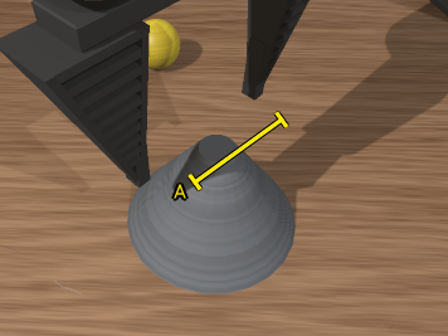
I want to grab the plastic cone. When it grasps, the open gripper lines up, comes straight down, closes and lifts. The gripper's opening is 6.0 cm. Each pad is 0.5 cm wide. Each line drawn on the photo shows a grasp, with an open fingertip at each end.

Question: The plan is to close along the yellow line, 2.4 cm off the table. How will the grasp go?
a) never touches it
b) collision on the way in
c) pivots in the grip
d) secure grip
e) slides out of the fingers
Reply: b
